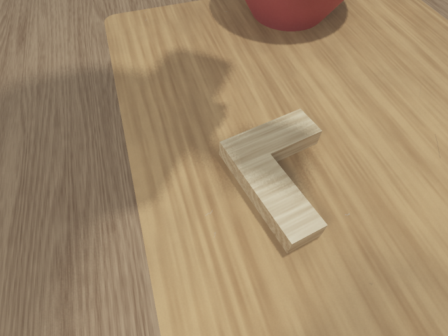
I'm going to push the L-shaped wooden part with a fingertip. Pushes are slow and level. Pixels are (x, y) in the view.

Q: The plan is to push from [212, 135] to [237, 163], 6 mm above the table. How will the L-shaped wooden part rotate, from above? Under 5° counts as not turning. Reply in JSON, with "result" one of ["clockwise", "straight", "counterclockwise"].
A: {"result": "counterclockwise"}
